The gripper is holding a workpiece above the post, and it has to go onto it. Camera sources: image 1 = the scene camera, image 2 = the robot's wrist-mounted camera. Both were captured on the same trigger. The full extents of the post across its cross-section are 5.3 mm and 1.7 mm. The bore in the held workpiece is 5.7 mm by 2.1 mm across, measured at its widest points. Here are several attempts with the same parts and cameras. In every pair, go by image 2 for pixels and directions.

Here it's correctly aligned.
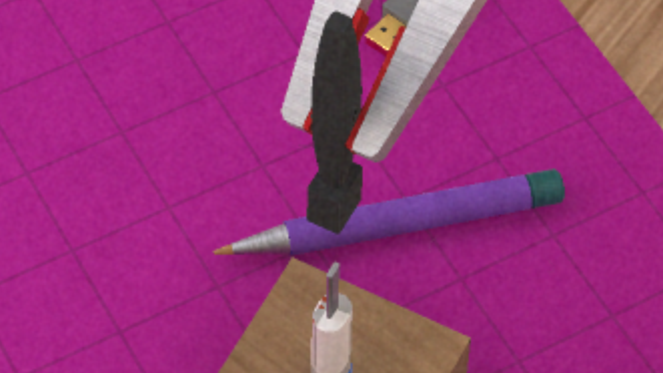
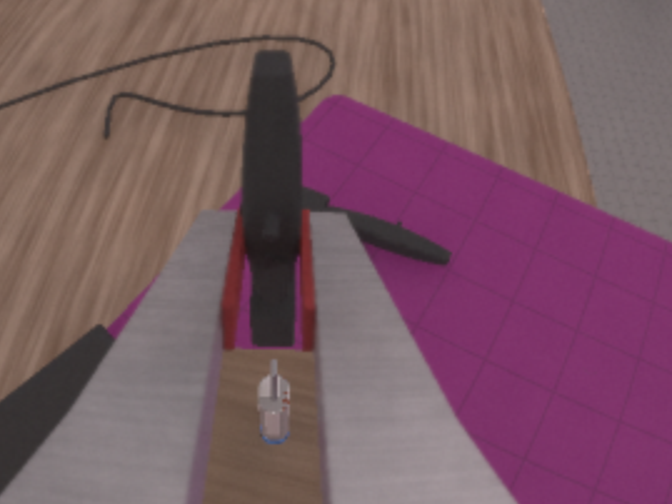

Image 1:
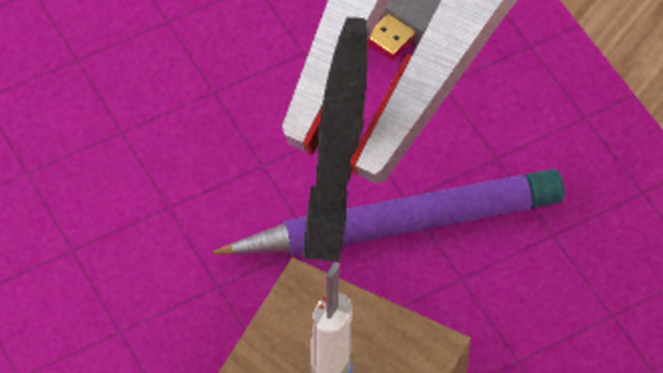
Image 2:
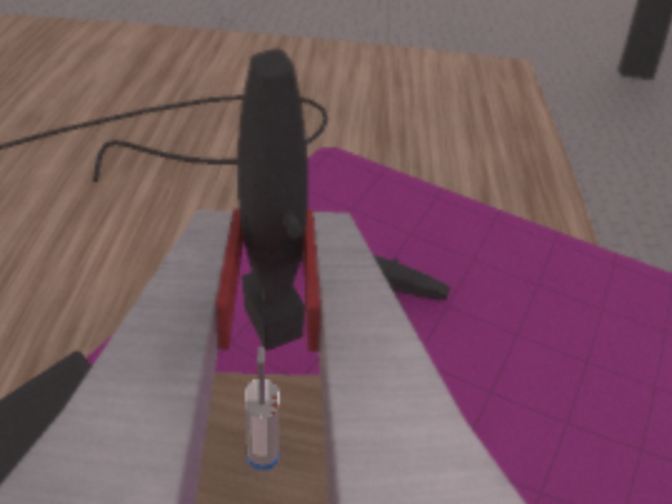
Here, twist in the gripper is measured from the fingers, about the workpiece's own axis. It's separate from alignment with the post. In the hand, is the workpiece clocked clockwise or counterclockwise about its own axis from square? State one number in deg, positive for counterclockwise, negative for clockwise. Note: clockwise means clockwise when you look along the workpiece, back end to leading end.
25.2
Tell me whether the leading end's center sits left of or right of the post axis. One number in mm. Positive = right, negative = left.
2.8
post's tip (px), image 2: (261,354)

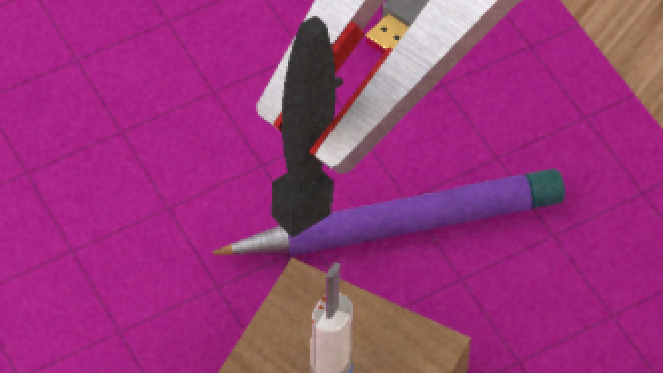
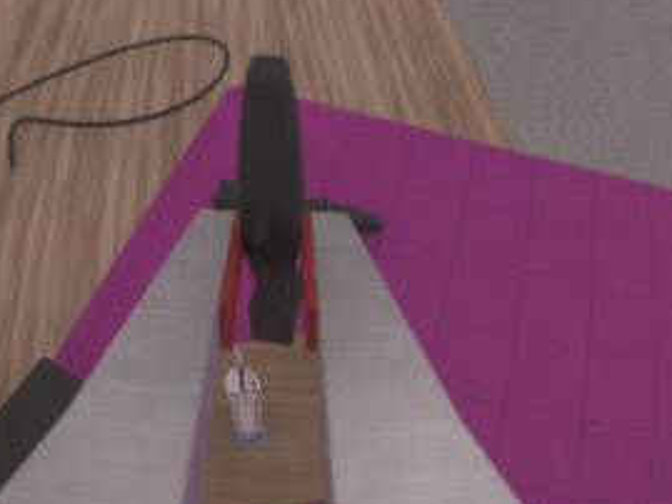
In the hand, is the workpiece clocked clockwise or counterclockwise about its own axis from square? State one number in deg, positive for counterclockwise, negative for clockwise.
-10.3
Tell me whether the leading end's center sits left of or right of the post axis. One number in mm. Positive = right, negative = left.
10.0
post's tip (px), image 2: (238,356)

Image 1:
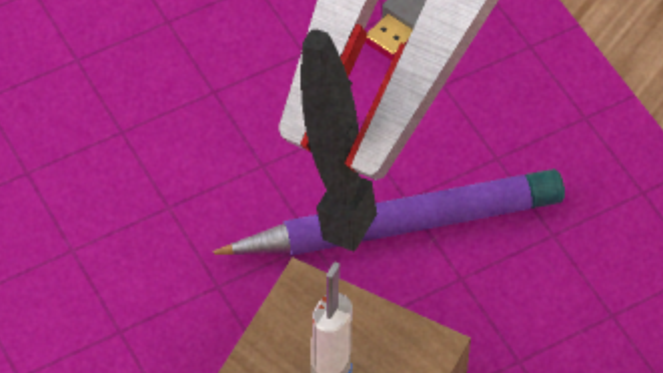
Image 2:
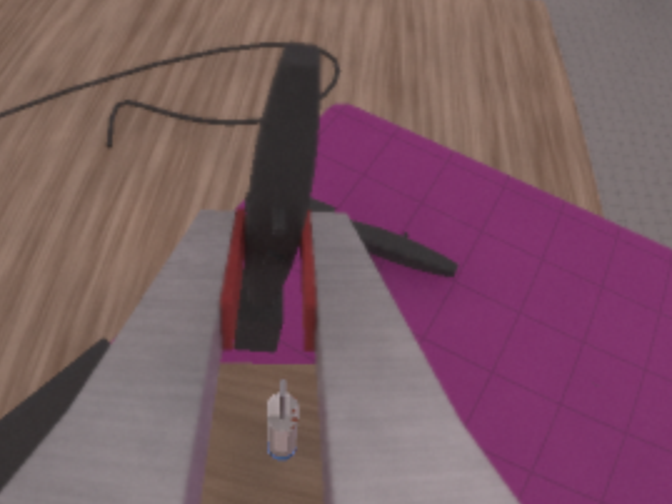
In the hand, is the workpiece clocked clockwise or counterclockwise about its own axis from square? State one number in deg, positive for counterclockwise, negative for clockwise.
0.2
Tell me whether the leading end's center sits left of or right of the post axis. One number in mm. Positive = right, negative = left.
-6.4
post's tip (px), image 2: (283,388)

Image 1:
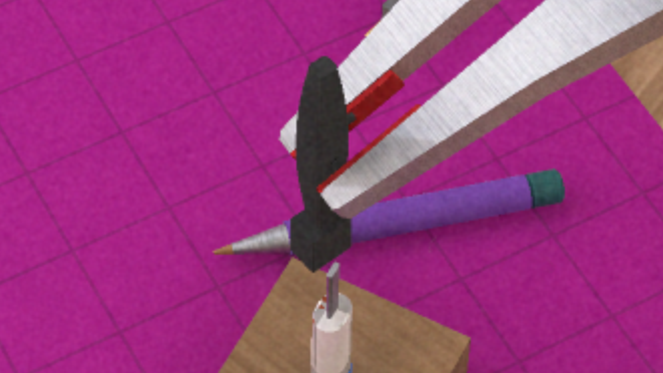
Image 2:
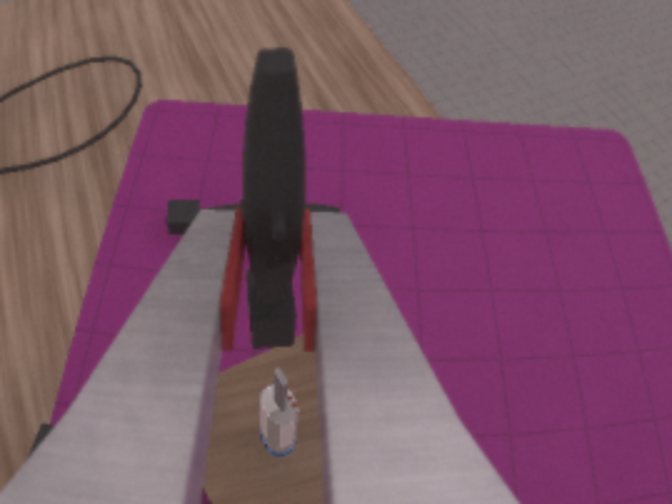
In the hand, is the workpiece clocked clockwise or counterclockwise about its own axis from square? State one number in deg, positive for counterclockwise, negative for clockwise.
7.2
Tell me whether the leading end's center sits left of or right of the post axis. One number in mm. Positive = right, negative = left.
-3.1
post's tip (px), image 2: (281,376)

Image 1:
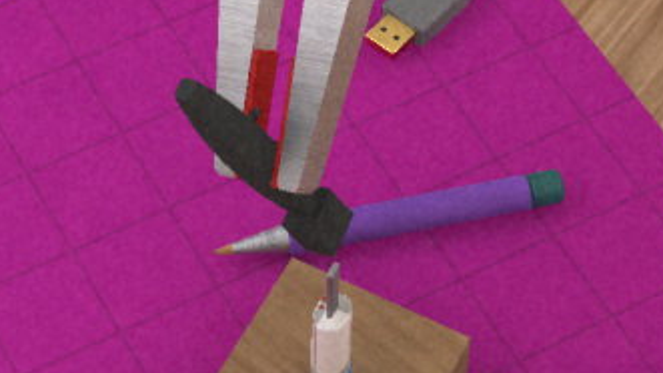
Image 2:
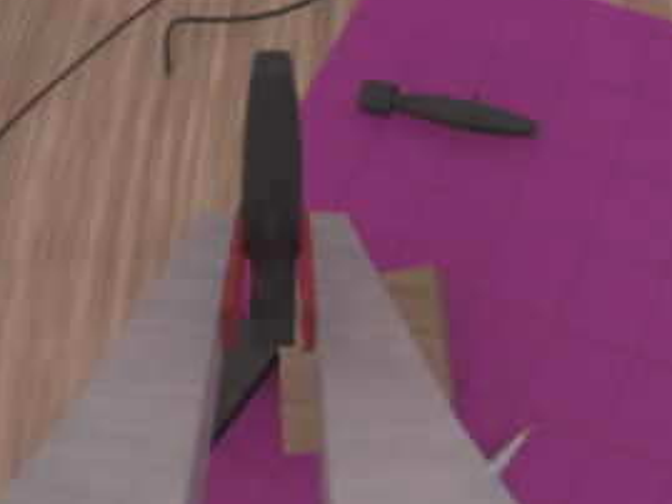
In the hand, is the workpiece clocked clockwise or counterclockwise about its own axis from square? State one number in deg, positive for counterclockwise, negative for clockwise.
0.3
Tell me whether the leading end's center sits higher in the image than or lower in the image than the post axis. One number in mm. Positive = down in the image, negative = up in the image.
-2.0
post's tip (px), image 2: (304,342)
